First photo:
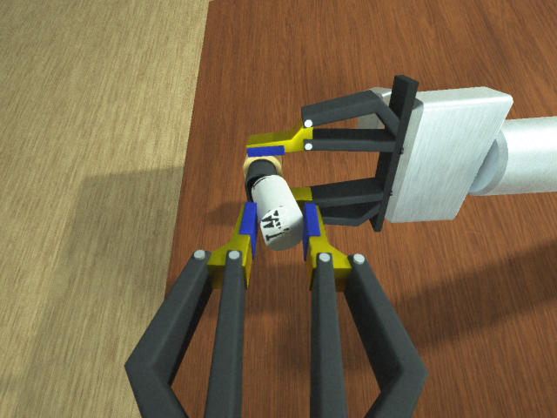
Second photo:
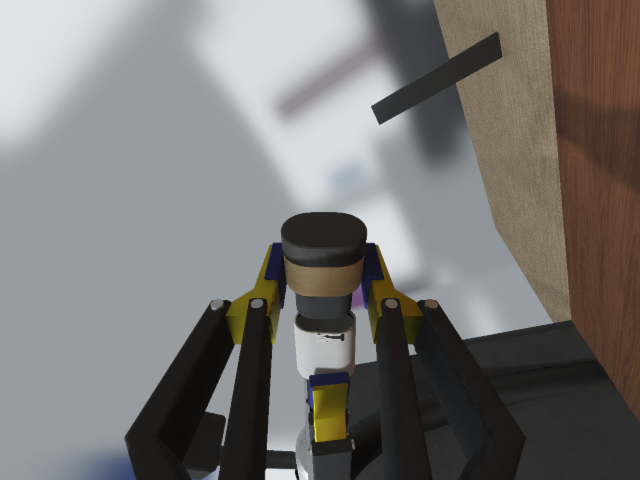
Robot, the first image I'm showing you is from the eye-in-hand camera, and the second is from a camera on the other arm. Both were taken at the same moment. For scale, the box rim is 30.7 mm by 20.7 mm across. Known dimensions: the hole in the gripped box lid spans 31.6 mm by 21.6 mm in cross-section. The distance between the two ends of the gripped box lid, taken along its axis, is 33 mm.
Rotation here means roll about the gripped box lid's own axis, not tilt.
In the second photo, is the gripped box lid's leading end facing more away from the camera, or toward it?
toward
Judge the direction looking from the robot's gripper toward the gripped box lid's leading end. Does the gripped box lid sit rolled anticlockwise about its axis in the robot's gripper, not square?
yes
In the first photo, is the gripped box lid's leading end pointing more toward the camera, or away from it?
away
